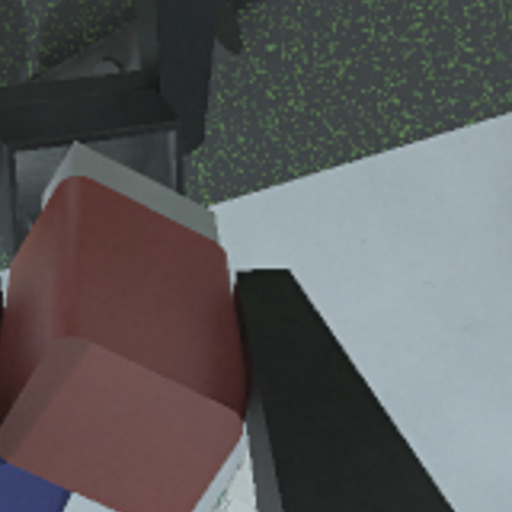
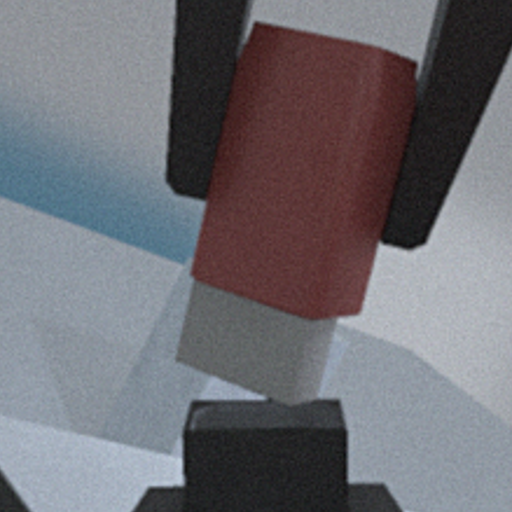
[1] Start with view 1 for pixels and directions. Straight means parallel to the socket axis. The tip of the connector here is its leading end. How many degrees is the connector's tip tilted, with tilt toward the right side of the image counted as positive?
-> 14°

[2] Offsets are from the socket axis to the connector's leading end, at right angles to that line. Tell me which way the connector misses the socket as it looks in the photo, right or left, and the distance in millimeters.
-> Right, 1.6 millimeters

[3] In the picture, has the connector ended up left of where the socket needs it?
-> No

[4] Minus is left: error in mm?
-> 1.6 mm

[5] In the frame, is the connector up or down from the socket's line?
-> It's down from the line in the frame.

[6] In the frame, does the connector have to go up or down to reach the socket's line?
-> It has to go up in the frame.

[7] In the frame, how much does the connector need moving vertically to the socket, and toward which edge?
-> 1.9 mm, toward the top edge

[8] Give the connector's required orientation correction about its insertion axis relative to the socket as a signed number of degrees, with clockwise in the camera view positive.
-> -31°
